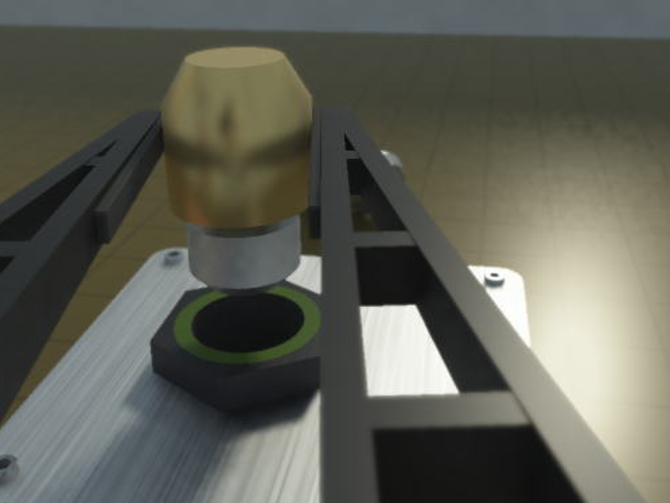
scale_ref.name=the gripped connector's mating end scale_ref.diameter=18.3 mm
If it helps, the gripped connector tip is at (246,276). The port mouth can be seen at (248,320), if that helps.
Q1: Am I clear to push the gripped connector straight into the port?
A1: Yes. It's lined up and straight, so push it straight in.
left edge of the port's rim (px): (190,325)
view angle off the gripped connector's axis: 62°
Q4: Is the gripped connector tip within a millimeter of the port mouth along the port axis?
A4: no
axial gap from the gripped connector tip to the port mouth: 8.3 mm
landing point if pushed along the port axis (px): (248,320)
